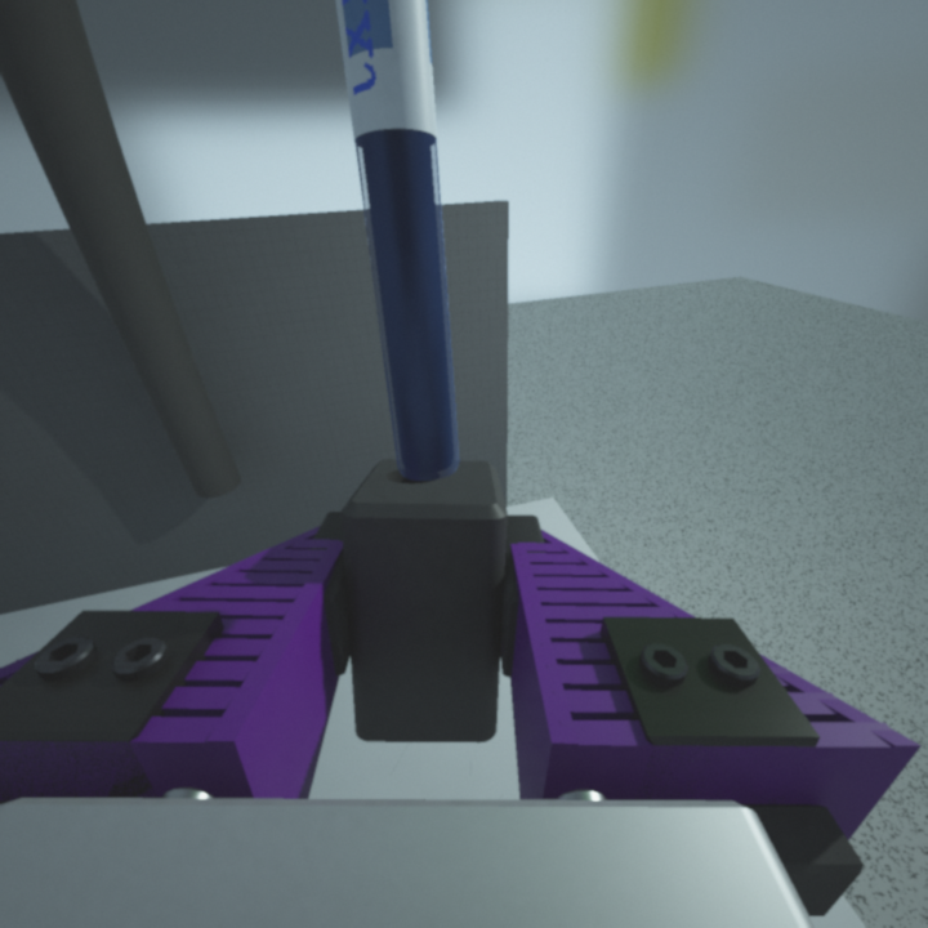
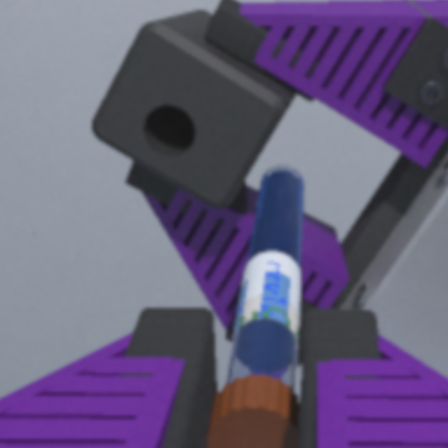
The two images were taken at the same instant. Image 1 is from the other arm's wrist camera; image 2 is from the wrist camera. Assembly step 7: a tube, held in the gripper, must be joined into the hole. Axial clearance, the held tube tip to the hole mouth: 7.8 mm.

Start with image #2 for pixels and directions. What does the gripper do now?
Tilt the tube's tail end 4° left and 8° toward the top of the picture, pivoting on its leading end. Move the tube 22.9 mm left and 8.4 mm toward the top of the picture. Then slide it straight in.
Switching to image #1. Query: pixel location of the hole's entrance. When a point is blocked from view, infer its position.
(412, 475)
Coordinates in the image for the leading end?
(429, 469)
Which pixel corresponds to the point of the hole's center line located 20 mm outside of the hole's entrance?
(411, 367)
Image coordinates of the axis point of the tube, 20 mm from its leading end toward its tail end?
(413, 312)
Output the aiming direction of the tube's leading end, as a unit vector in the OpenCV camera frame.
[0.05, 0.91, 0.41]
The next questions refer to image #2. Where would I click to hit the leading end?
(282, 183)
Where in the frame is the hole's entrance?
(169, 130)
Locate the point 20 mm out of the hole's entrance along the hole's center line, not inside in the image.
(141, 153)
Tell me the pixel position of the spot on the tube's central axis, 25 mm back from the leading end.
(276, 243)
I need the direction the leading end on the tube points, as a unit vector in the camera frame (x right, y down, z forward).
[-0.02, -0.44, 0.90]
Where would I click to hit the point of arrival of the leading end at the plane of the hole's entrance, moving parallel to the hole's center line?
(286, 173)
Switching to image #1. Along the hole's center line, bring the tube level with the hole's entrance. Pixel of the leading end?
(429, 523)
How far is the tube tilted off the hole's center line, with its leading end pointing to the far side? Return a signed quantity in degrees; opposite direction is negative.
7
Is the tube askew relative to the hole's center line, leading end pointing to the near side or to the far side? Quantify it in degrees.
7° to the far side
